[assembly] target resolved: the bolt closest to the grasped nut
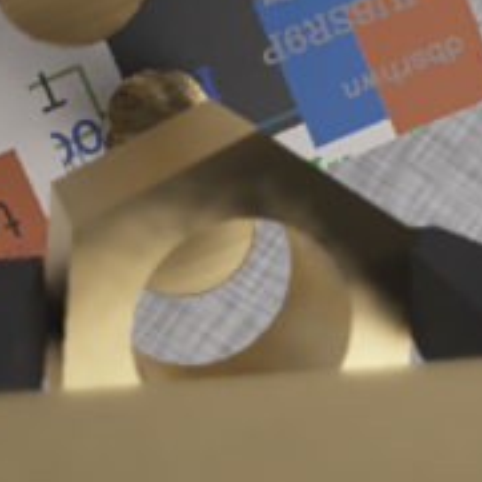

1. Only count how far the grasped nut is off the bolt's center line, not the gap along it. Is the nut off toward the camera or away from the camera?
toward the camera
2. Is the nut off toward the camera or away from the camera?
toward the camera
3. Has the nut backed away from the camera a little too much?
No
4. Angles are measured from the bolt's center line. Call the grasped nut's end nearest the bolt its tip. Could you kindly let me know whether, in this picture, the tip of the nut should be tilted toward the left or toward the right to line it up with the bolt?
The tip should be tilted toward the right.
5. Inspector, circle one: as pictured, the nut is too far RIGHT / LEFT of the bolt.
Right
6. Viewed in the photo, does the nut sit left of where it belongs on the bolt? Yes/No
No
